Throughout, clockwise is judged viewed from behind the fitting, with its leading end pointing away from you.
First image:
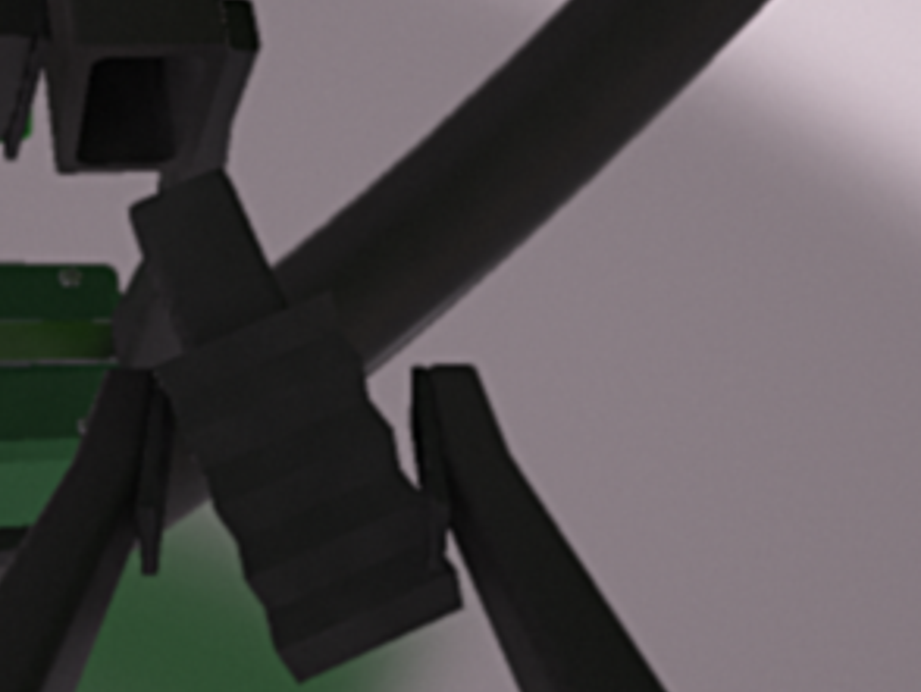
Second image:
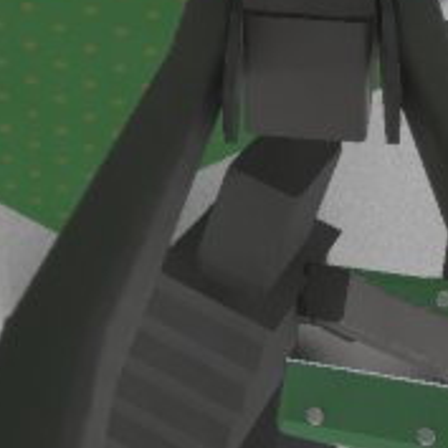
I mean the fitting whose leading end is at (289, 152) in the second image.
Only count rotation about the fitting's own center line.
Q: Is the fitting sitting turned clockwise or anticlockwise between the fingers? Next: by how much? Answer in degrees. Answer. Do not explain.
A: clockwise, 2 degrees
